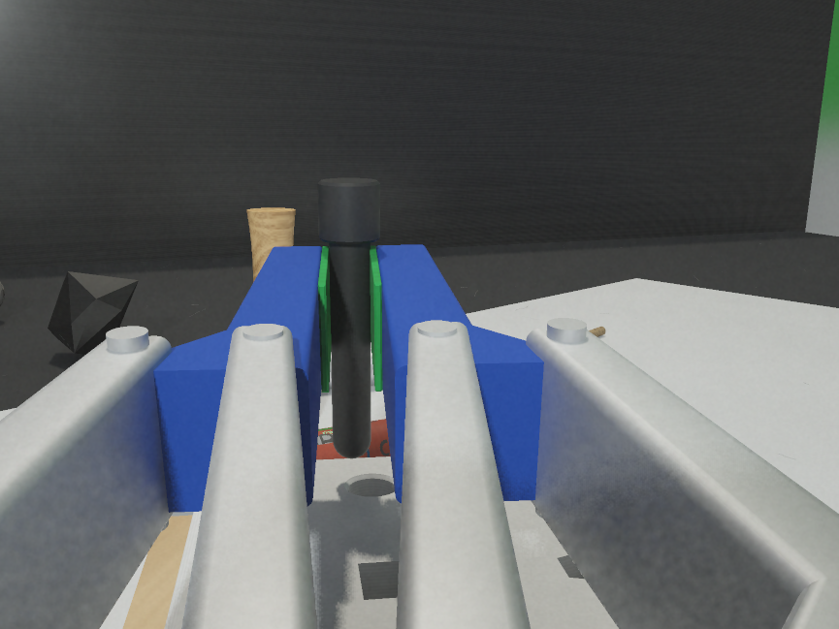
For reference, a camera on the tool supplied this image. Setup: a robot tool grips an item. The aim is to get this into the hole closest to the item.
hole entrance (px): [372, 484]
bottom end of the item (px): [352, 456]
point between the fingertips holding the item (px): [350, 292]
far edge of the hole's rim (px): [371, 475]
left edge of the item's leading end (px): [343, 456]
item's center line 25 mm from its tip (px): [350, 331]
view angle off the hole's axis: 65°
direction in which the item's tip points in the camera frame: [-0.01, 0.96, 0.29]
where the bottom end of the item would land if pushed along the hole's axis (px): [352, 481]
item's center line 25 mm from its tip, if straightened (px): [350, 330]

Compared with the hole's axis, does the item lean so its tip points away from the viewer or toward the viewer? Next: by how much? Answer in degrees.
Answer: 2° away

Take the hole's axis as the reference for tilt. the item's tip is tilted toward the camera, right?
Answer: no

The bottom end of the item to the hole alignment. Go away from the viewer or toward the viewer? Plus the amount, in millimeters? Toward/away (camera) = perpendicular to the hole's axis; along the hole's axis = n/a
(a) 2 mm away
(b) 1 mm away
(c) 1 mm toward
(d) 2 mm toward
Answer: d

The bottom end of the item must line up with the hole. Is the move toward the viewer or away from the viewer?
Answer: toward
